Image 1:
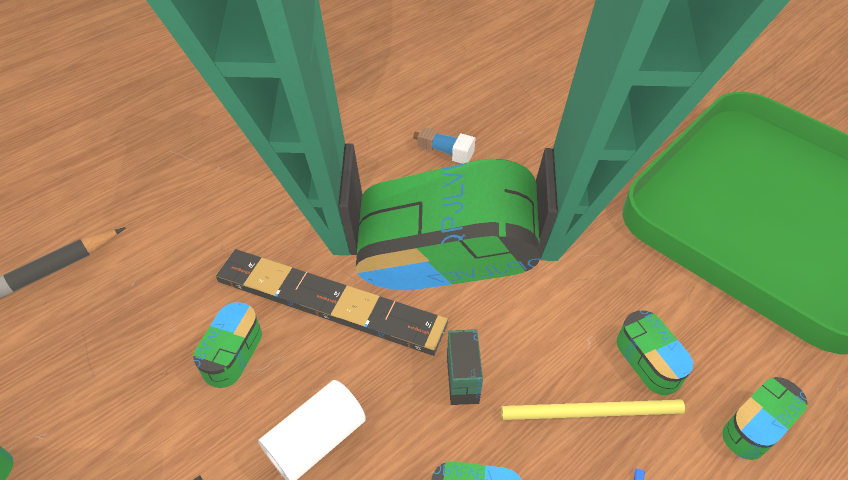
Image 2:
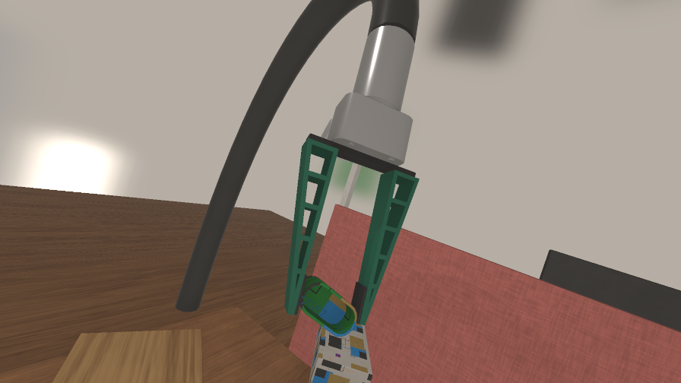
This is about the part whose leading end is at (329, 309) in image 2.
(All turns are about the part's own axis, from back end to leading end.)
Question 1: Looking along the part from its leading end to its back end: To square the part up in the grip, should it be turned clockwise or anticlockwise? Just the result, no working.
Anticlockwise
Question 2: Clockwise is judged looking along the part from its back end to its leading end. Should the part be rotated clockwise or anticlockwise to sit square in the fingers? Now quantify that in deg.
25° clockwise
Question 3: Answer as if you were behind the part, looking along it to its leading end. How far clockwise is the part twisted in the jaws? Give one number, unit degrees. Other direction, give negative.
-25
